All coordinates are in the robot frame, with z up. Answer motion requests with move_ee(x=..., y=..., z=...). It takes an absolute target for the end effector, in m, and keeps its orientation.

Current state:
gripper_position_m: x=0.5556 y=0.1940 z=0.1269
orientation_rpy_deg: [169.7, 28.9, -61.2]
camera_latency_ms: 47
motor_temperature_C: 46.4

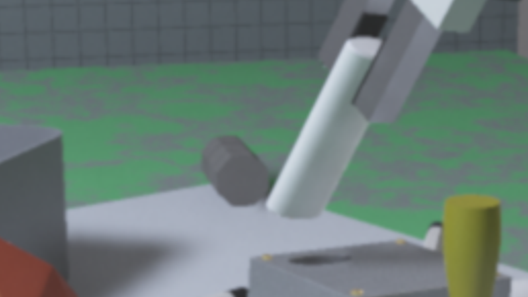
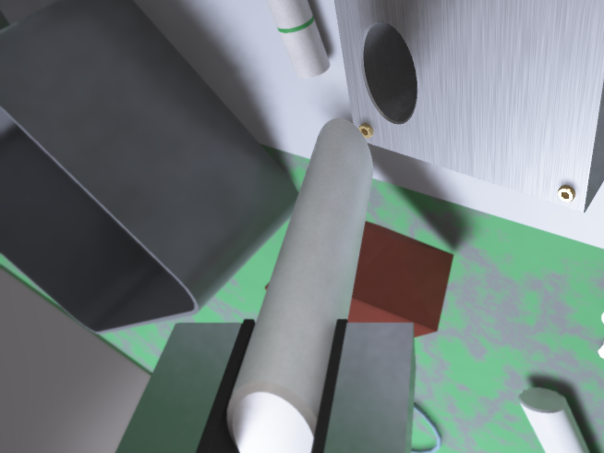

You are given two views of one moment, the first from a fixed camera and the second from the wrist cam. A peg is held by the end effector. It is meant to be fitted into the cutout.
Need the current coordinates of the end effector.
x=0.5556 y=0.1940 z=0.1269

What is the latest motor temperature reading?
46.4 C

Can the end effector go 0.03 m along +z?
move_ee(x=0.5556, y=0.1940, z=0.1569)
